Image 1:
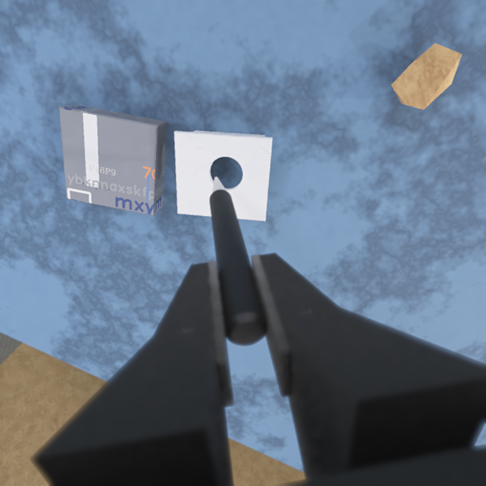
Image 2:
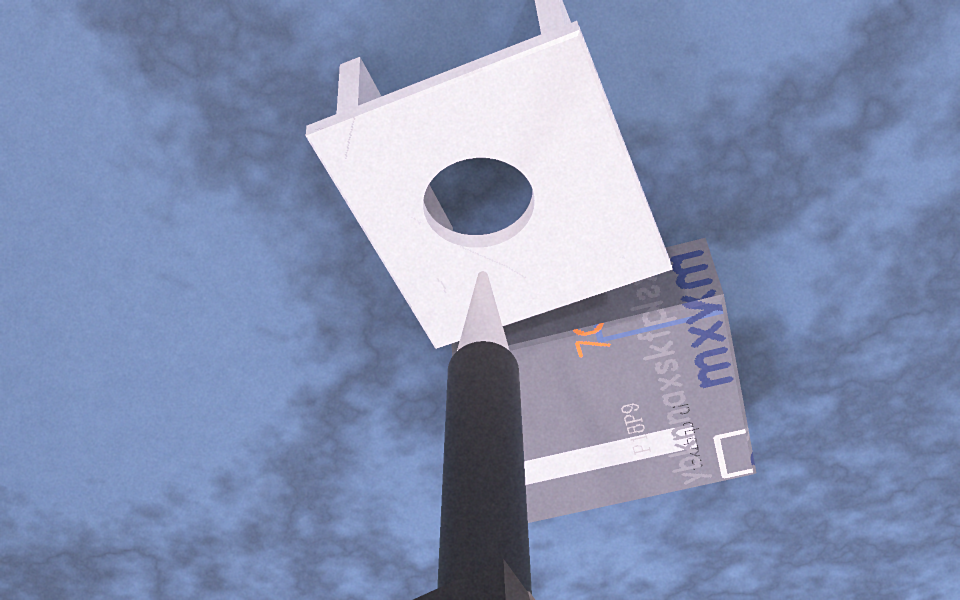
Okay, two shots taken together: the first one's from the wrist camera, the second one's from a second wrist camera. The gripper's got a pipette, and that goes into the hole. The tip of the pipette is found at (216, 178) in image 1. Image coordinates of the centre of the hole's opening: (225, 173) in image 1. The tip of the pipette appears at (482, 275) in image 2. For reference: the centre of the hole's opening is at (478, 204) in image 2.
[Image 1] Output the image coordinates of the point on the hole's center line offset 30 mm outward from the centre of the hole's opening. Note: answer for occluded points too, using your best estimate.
(212, 196)

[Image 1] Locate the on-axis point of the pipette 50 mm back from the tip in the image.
(228, 241)

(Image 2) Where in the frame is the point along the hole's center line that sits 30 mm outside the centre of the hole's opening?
(494, 372)

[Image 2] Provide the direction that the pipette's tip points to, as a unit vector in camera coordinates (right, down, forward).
[0.00, -0.47, 0.89]

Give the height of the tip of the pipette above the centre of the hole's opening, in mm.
11.4 mm

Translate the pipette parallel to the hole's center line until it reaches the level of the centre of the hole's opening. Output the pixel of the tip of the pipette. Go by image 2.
(477, 217)

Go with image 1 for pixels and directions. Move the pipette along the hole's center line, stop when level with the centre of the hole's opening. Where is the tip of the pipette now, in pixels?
(221, 171)

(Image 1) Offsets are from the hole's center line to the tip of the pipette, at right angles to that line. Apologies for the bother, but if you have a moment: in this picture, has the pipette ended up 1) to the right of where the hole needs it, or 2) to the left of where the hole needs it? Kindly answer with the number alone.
2

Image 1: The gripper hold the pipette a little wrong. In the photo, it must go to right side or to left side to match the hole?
Right side

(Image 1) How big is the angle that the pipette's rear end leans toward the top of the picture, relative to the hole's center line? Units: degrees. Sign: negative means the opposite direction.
-3

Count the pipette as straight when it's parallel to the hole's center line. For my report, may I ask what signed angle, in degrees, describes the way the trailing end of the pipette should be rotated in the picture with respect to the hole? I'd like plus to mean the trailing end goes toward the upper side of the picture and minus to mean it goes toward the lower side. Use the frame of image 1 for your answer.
+3°

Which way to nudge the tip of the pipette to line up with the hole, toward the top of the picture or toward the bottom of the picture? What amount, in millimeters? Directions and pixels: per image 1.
Down, 1.1 mm
